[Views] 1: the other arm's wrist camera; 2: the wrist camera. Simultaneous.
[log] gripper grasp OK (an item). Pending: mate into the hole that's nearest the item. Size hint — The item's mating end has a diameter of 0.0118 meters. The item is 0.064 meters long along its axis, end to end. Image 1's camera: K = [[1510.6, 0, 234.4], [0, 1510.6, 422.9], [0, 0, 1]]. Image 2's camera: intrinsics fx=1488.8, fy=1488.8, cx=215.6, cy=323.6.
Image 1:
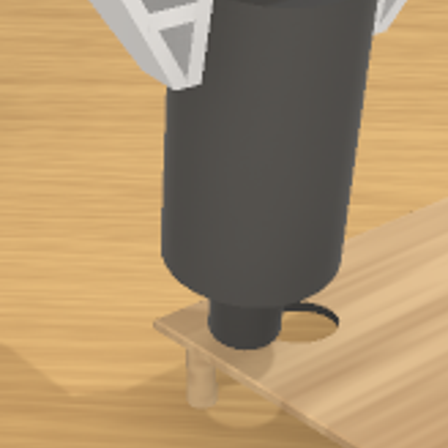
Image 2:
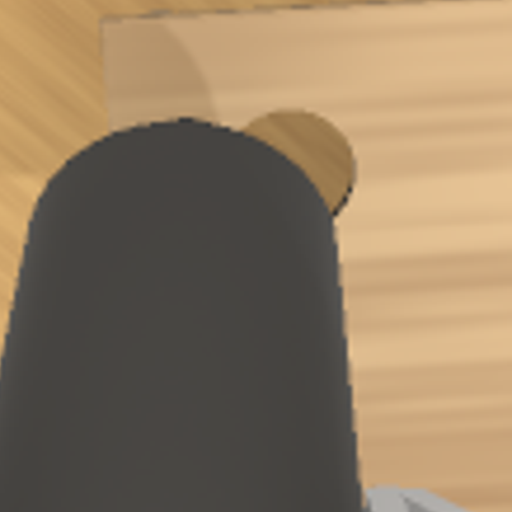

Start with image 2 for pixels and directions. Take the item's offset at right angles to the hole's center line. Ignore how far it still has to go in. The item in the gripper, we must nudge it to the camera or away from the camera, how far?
Away from the camera, 2.8 mm.
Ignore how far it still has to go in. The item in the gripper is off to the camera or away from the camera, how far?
To the camera, 2.8 mm.
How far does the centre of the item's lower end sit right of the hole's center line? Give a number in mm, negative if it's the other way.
-9.8
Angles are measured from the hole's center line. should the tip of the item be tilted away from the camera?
yes
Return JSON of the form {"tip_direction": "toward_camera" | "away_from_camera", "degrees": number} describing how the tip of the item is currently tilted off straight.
{"tip_direction": "toward_camera", "degrees": 10}
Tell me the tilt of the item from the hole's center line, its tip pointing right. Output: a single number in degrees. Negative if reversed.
4
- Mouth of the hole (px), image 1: (298,321)
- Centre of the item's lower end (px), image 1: (244,327)
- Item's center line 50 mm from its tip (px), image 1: (268,52)
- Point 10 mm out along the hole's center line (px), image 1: (299,268)
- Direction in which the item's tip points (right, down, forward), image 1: [-0.06, 0.72, 0.69]
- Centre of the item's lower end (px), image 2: (187,168)
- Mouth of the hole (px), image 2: (288,174)
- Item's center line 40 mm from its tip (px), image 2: (172,436)
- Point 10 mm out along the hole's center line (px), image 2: (296,211)
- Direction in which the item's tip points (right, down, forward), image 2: [0.01, -0.60, 0.80]
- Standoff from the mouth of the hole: 2.0 mm
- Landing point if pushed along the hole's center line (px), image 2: (186,161)
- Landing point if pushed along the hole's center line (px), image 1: (244,337)
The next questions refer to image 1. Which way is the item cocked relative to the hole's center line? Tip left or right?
Left
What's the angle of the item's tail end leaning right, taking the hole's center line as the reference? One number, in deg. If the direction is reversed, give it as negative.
4
